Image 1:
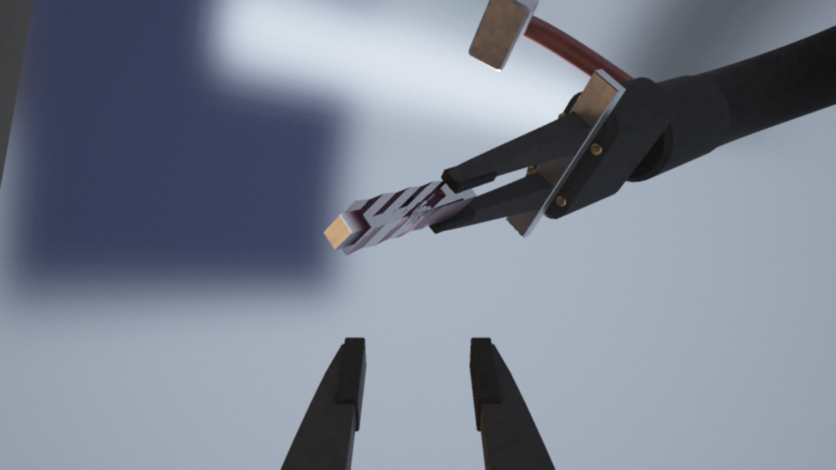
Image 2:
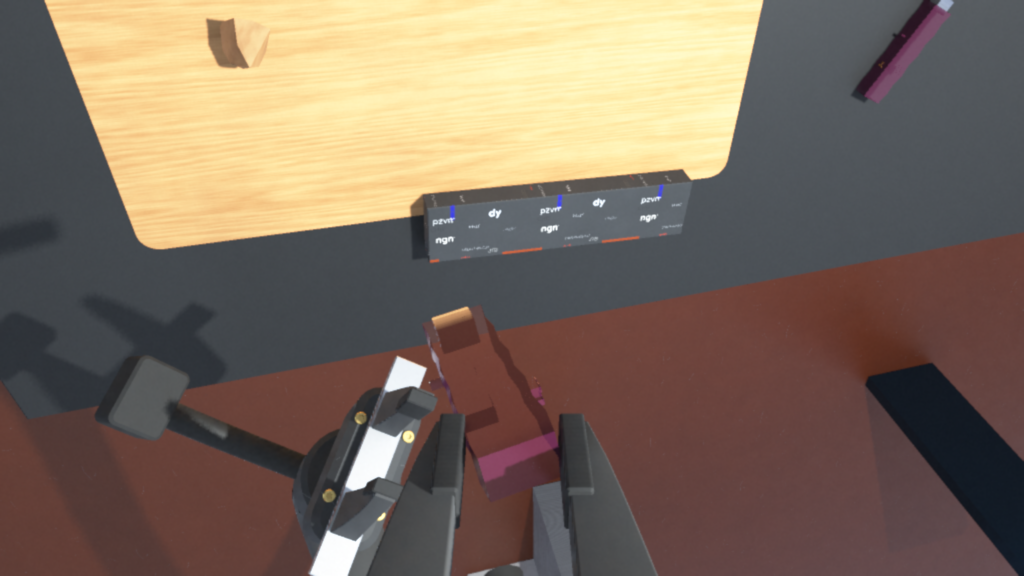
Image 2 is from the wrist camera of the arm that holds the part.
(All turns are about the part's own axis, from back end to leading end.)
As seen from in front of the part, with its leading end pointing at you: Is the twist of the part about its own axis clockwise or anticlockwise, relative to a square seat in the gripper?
clockwise

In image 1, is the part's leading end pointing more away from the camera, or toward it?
toward
